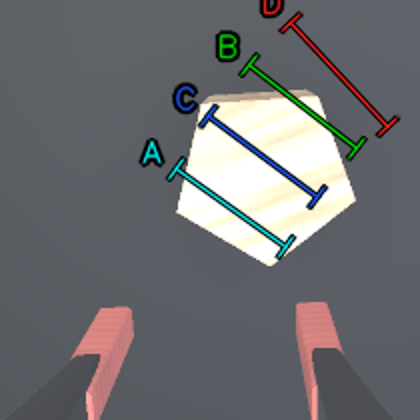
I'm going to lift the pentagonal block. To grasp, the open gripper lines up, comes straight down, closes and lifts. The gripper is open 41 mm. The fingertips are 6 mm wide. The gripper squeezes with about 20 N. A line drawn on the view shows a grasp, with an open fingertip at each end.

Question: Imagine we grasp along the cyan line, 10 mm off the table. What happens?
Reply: It's held firmly, and lifts cleanly.
